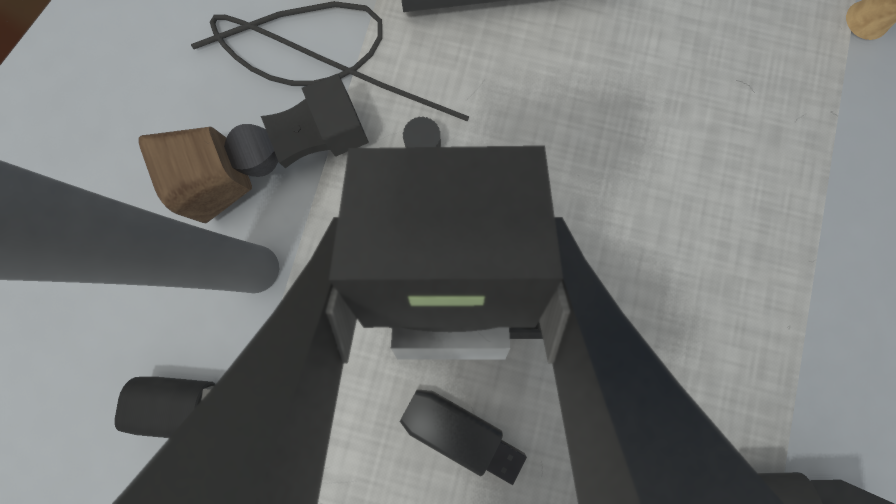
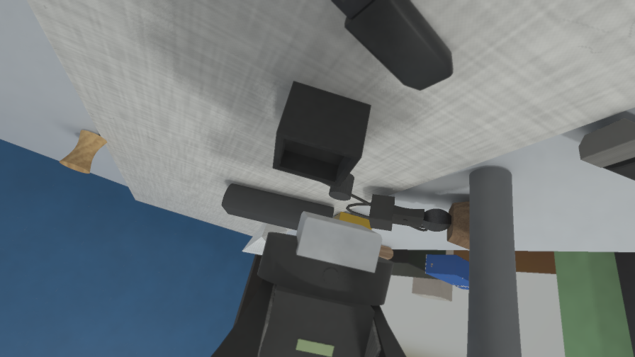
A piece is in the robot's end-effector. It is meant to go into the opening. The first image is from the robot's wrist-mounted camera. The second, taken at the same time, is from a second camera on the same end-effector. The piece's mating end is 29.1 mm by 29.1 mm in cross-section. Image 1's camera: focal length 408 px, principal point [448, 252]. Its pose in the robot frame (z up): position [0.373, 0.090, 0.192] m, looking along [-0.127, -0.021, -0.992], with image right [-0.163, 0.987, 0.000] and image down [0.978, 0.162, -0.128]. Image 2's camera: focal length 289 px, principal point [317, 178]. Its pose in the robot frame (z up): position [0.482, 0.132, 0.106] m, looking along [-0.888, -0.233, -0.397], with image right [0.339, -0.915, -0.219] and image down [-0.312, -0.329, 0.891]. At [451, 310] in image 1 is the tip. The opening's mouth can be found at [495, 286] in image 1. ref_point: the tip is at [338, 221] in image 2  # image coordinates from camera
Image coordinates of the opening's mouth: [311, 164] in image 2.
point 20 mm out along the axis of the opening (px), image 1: [503, 284]
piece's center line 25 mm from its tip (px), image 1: [449, 274]
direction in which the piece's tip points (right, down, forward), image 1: [0.03, 0.46, 0.89]
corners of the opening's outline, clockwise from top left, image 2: [283, 139], [351, 159], [334, 183], [278, 167]
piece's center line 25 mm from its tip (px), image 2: [323, 281]
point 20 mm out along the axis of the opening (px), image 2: [301, 203]
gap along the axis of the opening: 25.7 mm
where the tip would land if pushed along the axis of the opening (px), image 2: [349, 166]
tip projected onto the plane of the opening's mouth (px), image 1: [450, 309]
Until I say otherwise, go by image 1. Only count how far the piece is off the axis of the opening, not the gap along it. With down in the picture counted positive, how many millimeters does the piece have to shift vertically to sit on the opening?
-7.8 mm
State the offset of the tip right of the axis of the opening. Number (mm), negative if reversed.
-16.0
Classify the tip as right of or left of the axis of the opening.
left
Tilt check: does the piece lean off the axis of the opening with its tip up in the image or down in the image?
down
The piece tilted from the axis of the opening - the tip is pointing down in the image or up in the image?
down
